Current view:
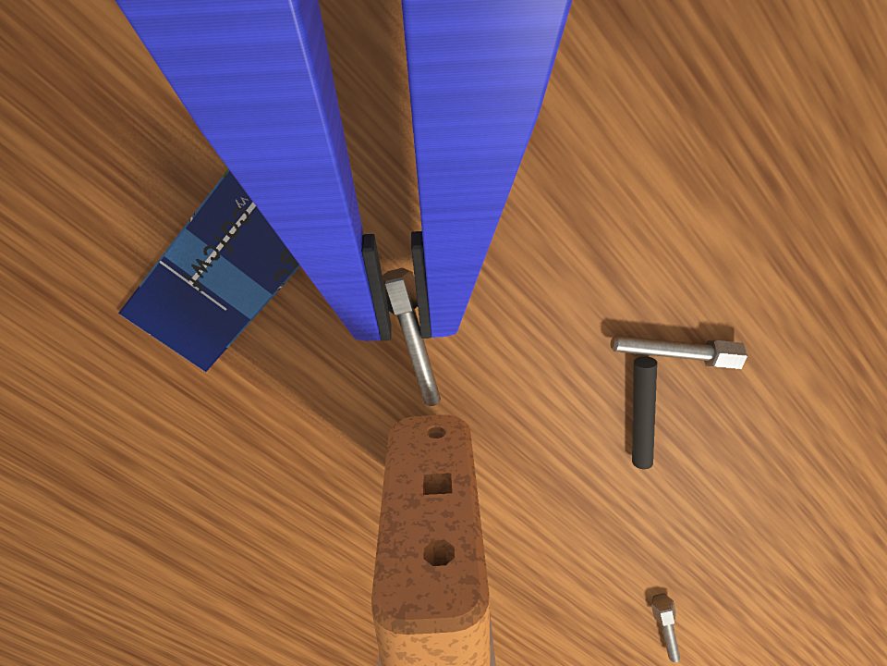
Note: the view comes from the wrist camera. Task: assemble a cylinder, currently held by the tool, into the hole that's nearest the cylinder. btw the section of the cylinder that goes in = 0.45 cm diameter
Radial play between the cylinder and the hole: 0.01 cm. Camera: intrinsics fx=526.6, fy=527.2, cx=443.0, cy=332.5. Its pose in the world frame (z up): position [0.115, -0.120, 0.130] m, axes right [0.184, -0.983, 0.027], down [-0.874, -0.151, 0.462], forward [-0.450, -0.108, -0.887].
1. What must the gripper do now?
Tilt the cylinder's tail end 11° to the right, pivoting on its leading end. Shift the cylinder 6.2 mm toward the viewer. Then guide it straight in.
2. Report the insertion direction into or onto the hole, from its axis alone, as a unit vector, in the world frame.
[-0.97, -0.23, 0.00]
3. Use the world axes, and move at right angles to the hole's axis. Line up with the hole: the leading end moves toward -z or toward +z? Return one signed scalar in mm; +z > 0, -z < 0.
6.2
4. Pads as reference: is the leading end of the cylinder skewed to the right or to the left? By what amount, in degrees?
Right, 11°
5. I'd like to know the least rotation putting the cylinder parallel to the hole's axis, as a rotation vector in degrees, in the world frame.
[0, 0, -11]
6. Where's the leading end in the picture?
[433, 402]
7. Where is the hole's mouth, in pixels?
[436, 431]
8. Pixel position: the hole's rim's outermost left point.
[427, 432]
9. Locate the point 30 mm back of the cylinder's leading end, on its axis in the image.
[402, 301]
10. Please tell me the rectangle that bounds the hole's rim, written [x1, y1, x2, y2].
[427, 425, 445, 437]
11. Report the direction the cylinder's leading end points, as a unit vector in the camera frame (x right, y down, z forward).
[0.23, 0.86, 0.45]
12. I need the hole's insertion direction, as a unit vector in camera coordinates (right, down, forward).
[0.05, 0.89, 0.46]
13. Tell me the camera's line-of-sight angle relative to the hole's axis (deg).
52°
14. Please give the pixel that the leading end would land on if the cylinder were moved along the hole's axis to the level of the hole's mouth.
[434, 417]
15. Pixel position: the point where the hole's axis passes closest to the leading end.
[435, 416]
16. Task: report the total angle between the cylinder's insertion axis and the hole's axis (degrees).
11°
